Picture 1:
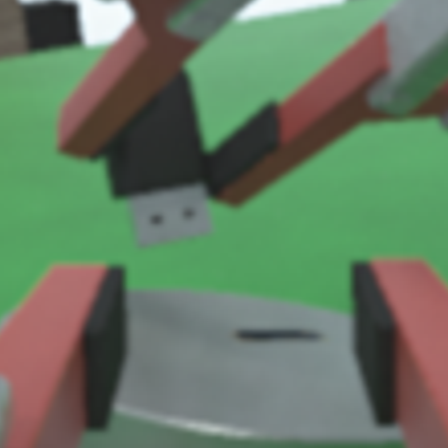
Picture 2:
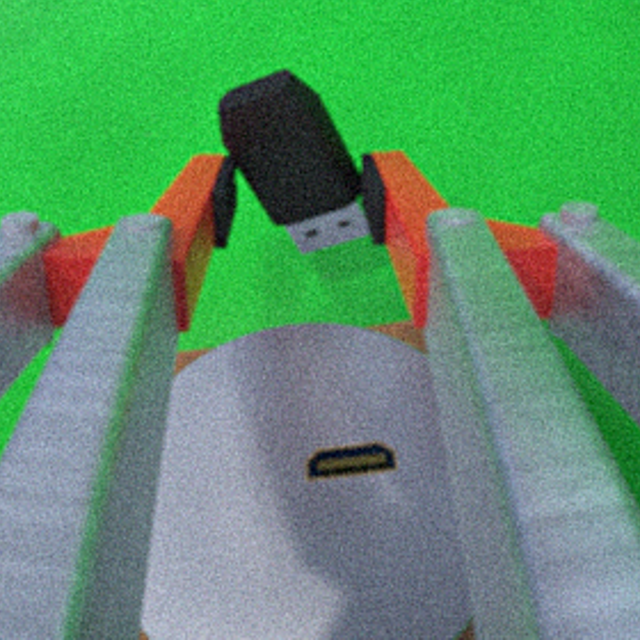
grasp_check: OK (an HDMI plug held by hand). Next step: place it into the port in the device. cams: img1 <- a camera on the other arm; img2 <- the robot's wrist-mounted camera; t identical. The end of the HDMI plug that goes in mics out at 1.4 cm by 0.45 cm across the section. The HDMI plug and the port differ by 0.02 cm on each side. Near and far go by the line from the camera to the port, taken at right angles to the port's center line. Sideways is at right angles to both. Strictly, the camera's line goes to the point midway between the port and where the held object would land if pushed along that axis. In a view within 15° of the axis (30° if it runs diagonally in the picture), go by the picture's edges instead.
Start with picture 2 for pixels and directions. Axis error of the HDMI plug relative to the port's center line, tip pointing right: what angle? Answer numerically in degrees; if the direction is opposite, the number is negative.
5

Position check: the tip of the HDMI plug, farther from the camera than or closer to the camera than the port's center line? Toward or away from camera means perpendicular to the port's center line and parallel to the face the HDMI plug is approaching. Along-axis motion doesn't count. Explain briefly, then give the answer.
Picture 2: tip at [338, 236], port at [350, 460]
Picture 1: tip at [172, 242], port at [277, 335]
Let g be the gap along the axis, d the offset away from picture 2's camera, and s the offset to the right in picture 2
s ≈ 15.2 mm
In picture 2 it looks 33.5 mm out along the axis: 0.29 g + 0.93 d - 0.21 s = 33.5
In picture 1 it looks 13.3 mm out along the axis: 0.97 g + 0.16 d + 0.2 s = 13.3
Solving: g = 4.3 mm, d = 38.1 mm
Final answer: farther

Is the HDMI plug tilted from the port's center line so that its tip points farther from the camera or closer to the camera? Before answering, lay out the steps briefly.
Tip at [338, 236]
30 mm back along its center line: [263, 107]
If it were straight, that would be at [299, 135]
The difference has a component of 49.3 px farther from the camera
At about 4.67 px/mm, that's 49.3 / 4.67 = 10.6 mm
Its back end leans asin(10.6 / 30) = 21° that way, so its tip points closer to the camera
Final answer: closer

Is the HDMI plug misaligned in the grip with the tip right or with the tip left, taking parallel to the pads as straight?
right
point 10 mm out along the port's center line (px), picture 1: [286, 268]
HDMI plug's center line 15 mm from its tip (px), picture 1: [155, 157]
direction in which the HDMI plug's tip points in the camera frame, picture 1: [0.20, 0.98, -0.06]
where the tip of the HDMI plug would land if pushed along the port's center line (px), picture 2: [342, 249]
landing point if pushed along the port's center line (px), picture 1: [169, 268]

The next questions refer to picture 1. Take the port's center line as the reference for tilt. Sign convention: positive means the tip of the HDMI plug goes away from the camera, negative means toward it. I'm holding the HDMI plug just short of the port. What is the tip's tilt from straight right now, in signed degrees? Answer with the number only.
-10

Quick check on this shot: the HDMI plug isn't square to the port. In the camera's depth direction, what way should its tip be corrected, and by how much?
Away from the camera, 10°
